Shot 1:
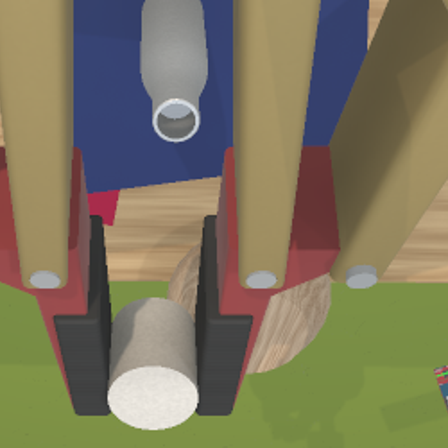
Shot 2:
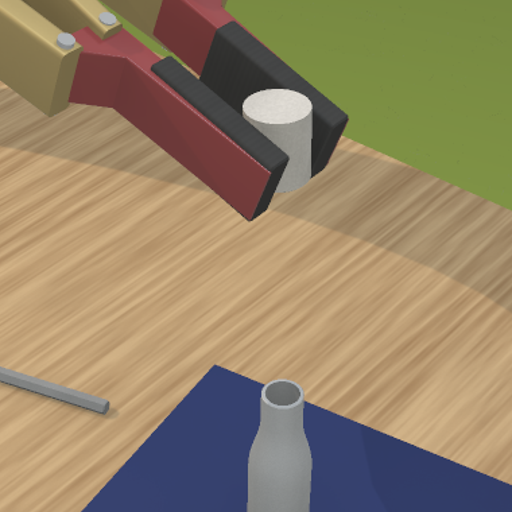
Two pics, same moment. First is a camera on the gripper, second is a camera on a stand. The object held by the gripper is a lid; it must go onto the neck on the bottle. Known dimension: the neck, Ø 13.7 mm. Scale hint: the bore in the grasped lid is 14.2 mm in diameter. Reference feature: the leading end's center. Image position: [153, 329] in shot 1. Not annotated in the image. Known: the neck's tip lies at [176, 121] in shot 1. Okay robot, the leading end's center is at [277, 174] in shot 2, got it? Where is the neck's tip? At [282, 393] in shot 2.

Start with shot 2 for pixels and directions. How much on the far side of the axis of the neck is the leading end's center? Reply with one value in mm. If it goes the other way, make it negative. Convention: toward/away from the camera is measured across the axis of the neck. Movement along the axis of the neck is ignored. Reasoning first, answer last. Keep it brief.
Shot 2: leading end at [277, 174], neck at [282, 393]
Shot 1: leading end at [153, 329], neck at [176, 121]
Let g be the gap along the axis, d the offset away from shot 2's camera, and s the offset to the right in shot 2
s ≈ -3.6 mm
In shot 2 it looks 59.1 mm out along the axis: 0.72 g + 0.69 d = 59.1
In shot 1 it looks 43.0 mm out along the axis: 0.49 g - 0.48 d + 0.72 s = 43.0
Solving: g = 87.5 mm, d = -5.7 mm
So: -5.7
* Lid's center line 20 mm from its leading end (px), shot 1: [153, 394]
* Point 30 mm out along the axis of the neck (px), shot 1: [178, 180]
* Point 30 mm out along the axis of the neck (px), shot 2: [285, 321]
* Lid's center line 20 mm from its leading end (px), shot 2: [277, 110]
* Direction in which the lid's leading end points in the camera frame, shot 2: [-0.01, 0.79, 0.61]
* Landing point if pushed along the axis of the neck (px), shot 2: [270, 405]
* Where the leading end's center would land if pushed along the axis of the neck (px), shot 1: [153, 122]
